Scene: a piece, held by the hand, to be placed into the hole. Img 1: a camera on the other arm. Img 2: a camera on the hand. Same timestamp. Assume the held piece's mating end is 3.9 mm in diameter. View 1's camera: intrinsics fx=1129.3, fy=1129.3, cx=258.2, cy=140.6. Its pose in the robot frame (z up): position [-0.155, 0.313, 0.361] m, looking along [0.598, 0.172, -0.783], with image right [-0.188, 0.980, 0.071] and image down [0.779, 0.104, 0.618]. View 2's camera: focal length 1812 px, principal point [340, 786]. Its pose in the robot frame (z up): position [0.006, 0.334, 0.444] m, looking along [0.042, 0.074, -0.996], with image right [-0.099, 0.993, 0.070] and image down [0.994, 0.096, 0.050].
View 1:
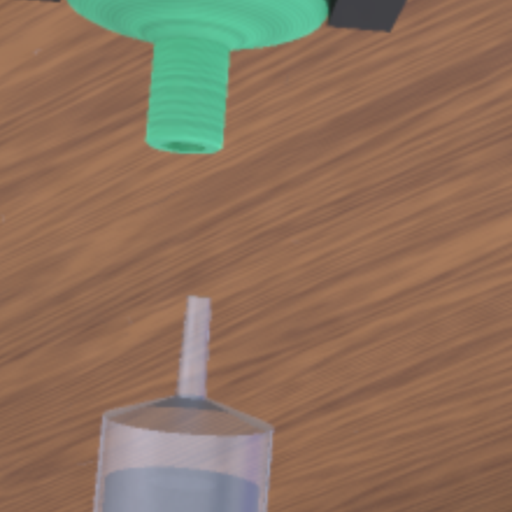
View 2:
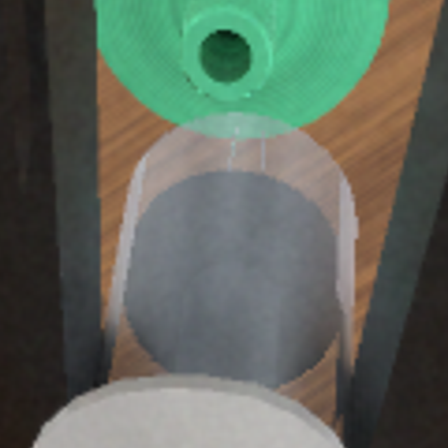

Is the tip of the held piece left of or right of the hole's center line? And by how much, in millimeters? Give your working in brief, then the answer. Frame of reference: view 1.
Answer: Tip at [199, 296], hole at [183, 147]
Gap along the axis ≈ 19.5 mm
Pushed straight in, it lands at [211, 149]
Its miss has a component of 27.3 px right
Scale that way ≈ 7.57 px/mm
Offset = 27.3 / 7.57 = 3.6 mm
So: 3.6 mm right
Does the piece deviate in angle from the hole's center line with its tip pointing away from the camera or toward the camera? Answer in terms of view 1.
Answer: Toward
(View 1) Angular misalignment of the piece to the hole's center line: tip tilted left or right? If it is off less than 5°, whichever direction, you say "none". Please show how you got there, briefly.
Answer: Tip at [199, 296]
20 mm back along its center line: [185, 455]
If it were straight, that would be at [186, 457]
The difference has a component of 1.4 px left
At about 7.93 px/mm, that's 1.4 / 7.93 = 0.2 mm
Its rear end leans asin(0.2 / 20) = 1° that way, so its tip points right
So: none
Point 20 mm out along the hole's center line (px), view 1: [171, 299]
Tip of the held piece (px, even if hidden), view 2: [249, 132]
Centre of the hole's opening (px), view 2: [225, 56]
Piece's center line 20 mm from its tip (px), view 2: [238, 245]
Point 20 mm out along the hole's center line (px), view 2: [213, 136]
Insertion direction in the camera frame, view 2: [0.01, -0.69, 0.72]
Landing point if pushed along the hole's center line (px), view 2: [258, 55]
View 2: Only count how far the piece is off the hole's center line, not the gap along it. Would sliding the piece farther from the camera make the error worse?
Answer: No
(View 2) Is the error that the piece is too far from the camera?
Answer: No
